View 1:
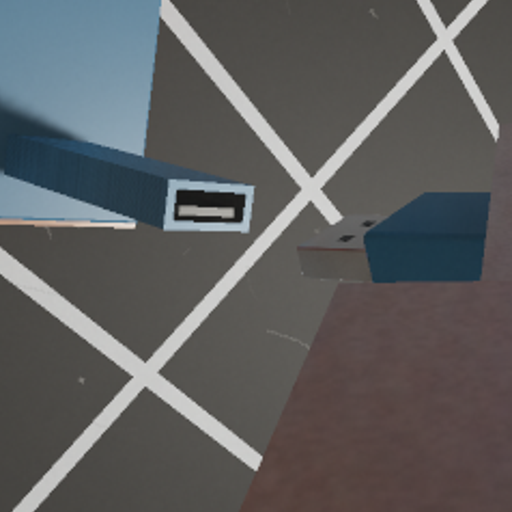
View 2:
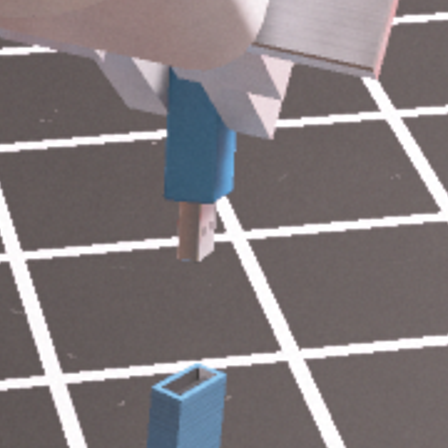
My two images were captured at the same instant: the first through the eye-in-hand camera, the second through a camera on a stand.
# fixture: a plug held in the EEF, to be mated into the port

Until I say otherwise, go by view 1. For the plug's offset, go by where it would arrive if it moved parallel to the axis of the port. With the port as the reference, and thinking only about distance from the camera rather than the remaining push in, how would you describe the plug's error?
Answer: Closer to the camera than the target
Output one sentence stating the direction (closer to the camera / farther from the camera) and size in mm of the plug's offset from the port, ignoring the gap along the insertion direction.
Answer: The plug is 1.8 mm closer to the camera.
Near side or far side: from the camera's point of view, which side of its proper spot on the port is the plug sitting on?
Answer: Near side
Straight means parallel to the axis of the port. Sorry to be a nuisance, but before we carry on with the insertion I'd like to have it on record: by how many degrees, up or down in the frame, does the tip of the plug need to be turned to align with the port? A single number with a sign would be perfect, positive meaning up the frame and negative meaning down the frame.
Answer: +12°
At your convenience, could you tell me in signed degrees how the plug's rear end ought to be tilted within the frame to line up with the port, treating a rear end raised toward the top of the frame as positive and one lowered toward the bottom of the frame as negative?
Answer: -12°
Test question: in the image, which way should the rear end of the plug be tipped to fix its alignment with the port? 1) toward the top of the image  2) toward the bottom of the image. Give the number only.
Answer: 2
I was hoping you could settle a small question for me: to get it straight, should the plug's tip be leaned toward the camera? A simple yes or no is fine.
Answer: No
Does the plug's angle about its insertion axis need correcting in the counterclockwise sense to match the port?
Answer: No.
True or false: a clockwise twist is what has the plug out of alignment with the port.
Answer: False
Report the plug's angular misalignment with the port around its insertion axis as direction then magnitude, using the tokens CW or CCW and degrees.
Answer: CCW 22
